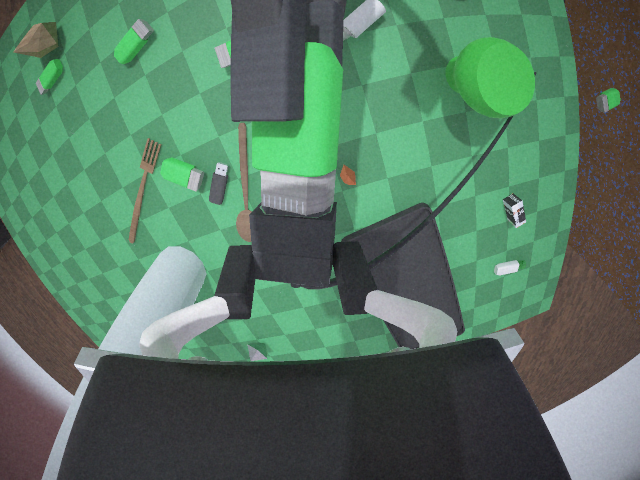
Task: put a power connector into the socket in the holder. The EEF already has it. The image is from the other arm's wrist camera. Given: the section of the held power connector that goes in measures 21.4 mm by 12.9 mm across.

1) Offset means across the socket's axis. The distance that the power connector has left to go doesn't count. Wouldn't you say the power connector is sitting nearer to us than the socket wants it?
Yes

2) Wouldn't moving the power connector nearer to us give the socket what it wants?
No

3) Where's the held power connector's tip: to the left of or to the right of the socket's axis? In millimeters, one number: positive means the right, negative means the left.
-1

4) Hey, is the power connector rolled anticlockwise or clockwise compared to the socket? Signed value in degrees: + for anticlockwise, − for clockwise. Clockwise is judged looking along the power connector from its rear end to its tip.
-16

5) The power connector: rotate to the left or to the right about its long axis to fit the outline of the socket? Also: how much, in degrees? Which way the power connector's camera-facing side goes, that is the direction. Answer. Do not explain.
right, 16°

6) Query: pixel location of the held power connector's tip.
(293, 203)

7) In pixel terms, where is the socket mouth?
(295, 207)

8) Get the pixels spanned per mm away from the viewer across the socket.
1.1

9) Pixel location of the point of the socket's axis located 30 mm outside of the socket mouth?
(296, 112)

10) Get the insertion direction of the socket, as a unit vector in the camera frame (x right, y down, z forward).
[-0.03, 0.89, 0.45]

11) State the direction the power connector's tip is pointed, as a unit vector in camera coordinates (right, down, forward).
[-0.05, 0.88, 0.47]

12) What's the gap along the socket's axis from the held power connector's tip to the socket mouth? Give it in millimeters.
2 mm

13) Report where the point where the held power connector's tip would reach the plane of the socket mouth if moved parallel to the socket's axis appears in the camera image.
(293, 210)

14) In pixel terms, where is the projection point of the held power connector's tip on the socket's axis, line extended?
(295, 201)
